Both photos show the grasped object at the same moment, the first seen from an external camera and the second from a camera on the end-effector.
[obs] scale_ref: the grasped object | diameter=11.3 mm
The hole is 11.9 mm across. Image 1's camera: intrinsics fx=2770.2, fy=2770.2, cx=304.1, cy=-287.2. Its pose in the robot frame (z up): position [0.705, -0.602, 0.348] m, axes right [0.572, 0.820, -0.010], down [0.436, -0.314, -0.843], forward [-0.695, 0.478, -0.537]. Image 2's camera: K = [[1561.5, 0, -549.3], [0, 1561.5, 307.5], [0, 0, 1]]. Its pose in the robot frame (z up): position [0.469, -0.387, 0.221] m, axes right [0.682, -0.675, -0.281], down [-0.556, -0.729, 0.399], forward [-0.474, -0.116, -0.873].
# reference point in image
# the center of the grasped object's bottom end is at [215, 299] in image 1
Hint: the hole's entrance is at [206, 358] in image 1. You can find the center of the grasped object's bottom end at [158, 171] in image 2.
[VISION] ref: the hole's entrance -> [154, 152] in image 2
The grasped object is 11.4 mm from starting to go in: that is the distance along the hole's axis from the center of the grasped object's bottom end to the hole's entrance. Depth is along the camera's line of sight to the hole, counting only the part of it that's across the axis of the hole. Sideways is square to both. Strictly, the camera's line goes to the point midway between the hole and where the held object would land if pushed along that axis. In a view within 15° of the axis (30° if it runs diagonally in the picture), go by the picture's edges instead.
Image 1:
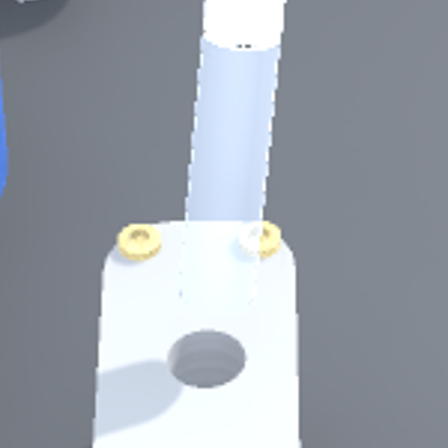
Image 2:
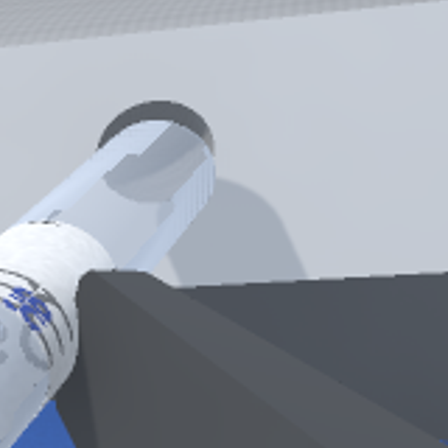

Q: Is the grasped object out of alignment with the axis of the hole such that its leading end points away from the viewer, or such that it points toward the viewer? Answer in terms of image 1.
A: Toward

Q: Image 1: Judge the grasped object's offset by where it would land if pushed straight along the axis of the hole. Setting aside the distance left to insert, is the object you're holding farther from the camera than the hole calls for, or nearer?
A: Farther

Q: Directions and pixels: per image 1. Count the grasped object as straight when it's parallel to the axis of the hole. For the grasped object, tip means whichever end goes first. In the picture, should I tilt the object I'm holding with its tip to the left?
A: No

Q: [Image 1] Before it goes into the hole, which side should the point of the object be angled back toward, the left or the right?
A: It should be angled back toward the right.

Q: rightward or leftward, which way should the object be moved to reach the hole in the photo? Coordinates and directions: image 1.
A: leftward
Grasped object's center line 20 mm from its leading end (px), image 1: [227, 175]
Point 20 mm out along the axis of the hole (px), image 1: [202, 260]
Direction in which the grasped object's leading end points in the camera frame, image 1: [-0.10, 0.96, 0.26]
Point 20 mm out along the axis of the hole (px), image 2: [177, 215]
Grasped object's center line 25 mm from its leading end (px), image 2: [98, 233]
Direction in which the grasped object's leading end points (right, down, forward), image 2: [0.57, -0.29, 0.77]
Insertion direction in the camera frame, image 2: [0.28, -0.40, 0.87]
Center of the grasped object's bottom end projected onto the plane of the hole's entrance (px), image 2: [146, 138]
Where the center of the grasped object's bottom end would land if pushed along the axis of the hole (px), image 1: [217, 354]
